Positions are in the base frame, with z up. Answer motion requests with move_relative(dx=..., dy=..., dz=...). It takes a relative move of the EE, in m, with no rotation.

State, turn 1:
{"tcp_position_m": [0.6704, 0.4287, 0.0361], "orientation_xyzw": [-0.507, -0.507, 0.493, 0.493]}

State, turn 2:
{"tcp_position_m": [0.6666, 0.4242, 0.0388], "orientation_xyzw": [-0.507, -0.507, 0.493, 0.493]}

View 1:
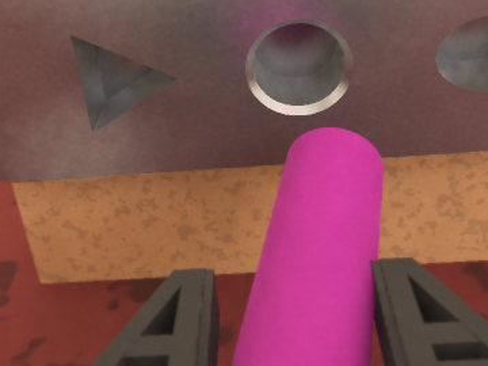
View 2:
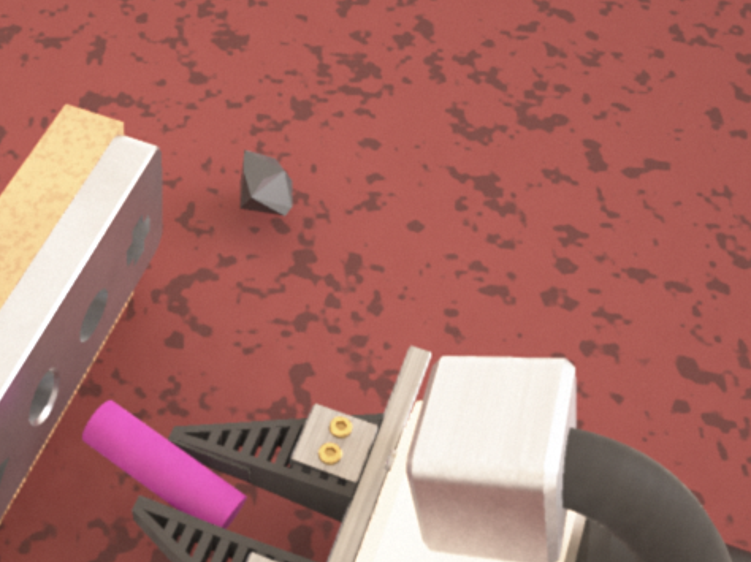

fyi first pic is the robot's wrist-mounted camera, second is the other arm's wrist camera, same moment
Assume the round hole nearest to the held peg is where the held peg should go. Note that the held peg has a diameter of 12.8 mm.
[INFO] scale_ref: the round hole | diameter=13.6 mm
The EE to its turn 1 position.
move_relative(dx=0.0038, dy=0.0045, dz=-0.0027)
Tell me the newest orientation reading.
[-0.507, -0.507, 0.493, 0.493]
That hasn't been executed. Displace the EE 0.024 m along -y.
move_relative(dx=0.0000, dy=-0.0240, dz=0.0000)
